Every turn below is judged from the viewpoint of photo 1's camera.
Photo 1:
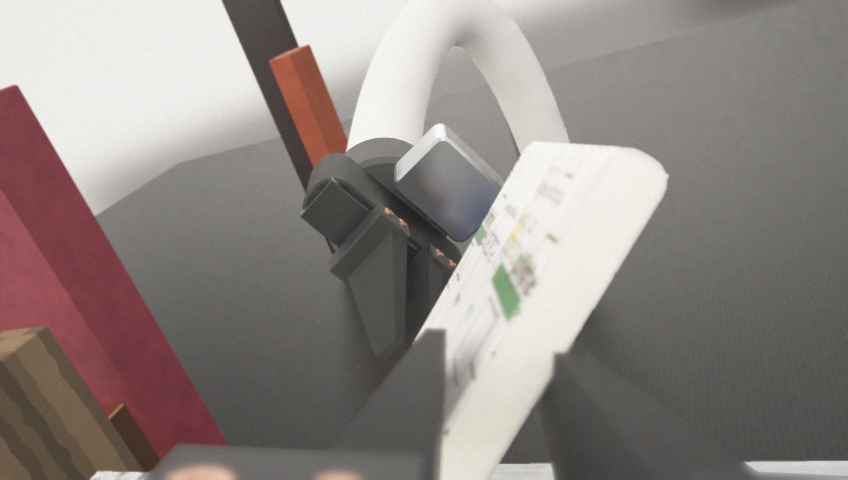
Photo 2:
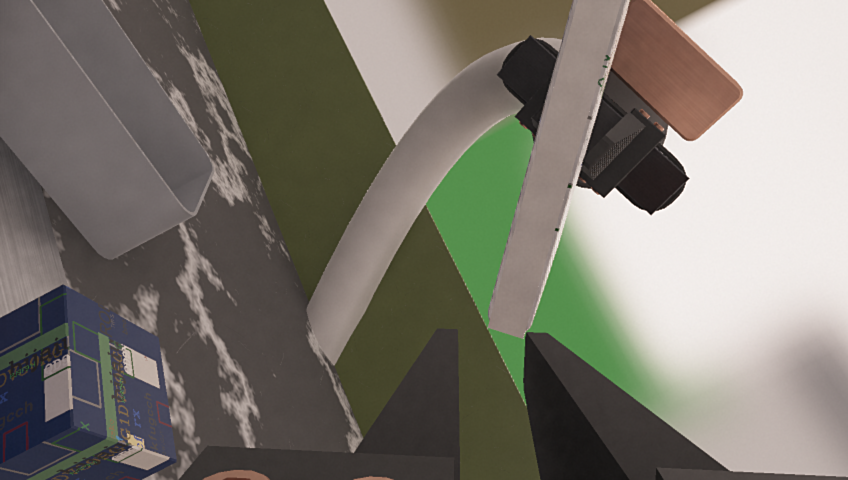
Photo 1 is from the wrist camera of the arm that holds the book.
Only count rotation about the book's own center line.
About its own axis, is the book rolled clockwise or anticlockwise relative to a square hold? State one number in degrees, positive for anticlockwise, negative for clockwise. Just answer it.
-28
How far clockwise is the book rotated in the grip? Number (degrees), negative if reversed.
28
